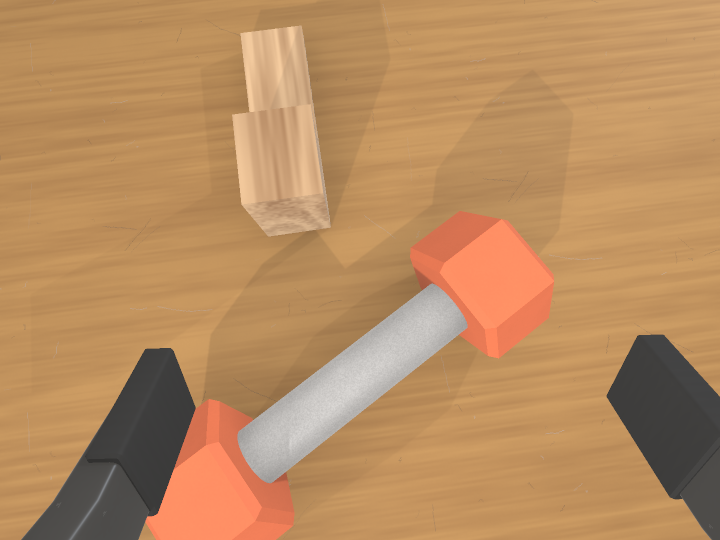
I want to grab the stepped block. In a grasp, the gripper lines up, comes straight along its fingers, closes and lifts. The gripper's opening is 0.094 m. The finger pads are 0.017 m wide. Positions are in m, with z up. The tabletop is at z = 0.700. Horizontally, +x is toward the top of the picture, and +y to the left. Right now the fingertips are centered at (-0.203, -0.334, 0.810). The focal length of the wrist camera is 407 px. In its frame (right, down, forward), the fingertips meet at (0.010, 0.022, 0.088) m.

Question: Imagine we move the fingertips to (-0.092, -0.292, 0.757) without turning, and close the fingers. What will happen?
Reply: The fingers miss it, and close on air.
